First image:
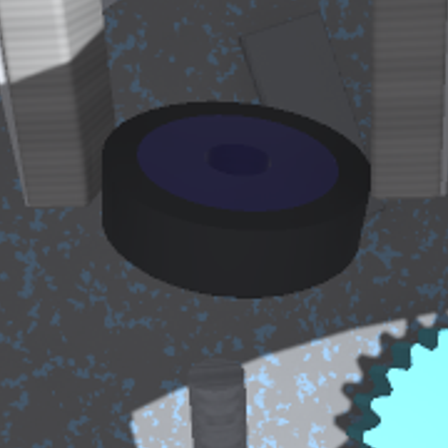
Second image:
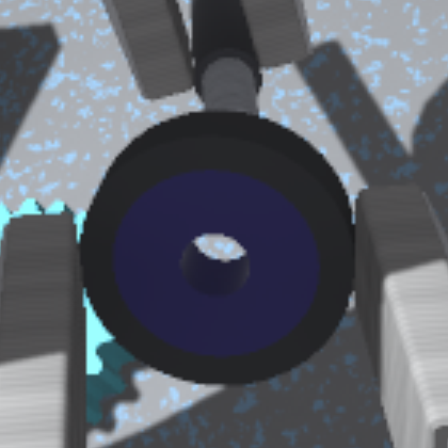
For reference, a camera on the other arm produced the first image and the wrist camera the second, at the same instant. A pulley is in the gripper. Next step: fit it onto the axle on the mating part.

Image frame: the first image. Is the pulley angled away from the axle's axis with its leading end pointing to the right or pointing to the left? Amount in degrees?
7° left
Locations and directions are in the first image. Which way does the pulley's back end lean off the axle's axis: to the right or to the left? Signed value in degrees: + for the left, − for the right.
-7
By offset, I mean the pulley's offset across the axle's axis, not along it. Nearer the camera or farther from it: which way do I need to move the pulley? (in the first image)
Nearer the camera.
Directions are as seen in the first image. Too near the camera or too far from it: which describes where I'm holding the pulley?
Too far from it.
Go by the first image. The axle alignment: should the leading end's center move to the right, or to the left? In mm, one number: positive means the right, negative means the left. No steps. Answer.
-3.1
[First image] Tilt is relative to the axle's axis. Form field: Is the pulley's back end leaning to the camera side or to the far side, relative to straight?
The back end leans 5° to the camera side.
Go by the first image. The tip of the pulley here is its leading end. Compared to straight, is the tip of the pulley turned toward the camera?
No
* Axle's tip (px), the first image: (216, 374)
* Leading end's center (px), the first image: (231, 227)
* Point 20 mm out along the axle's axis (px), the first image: (209, 251)
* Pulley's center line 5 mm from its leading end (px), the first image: (234, 194)
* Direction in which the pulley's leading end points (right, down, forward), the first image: [-0.09, 0.75, 0.65]
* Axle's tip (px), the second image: (233, 135)
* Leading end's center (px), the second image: (223, 230)
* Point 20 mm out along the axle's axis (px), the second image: (240, 198)
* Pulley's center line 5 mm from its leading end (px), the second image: (219, 247)
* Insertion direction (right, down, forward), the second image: [-0.04, -0.39, 0.92]
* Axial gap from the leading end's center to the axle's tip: 21.7 mm
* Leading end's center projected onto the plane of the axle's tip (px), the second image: (217, 159)
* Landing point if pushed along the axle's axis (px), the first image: (236, 360)
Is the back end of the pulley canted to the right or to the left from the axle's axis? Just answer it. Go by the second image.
Left
